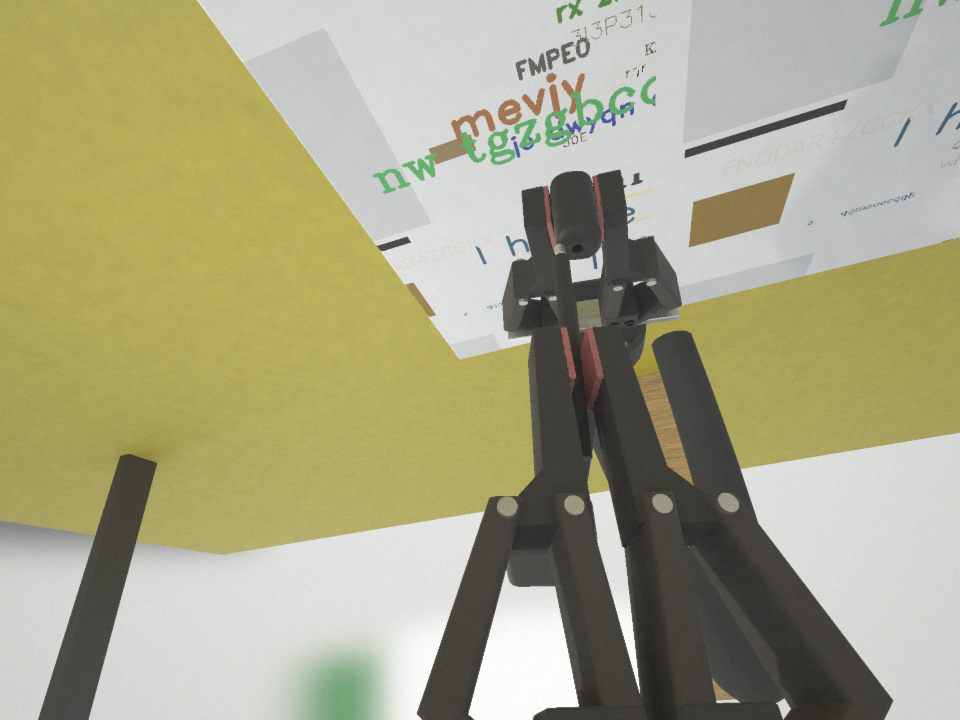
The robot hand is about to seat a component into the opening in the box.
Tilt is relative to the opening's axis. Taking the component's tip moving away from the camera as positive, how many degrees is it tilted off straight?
-5°
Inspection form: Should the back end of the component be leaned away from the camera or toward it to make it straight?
The back end should be leaned 5° toward the camera.
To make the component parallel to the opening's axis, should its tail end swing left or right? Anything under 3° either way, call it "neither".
neither
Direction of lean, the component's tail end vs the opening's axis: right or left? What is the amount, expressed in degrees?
Left, 1°
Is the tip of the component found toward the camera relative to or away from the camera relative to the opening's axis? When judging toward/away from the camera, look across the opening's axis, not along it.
Toward
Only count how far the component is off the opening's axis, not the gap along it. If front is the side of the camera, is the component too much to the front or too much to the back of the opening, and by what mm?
Too much to the front, 4.4 mm.
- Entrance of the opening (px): (577, 248)
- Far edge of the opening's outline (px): (578, 252)
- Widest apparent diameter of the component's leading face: 11 px
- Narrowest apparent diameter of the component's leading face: 7 px
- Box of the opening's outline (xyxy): [571, 244, 583, 253]
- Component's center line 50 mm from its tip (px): (573, 374)
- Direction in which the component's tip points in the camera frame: [-0.02, -0.91, 0.41]
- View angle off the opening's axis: 48°
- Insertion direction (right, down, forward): [-0.02, -0.87, 0.50]
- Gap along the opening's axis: 1.4 mm
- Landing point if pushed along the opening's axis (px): (559, 244)
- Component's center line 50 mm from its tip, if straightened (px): (575, 368)
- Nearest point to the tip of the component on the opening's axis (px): (578, 251)
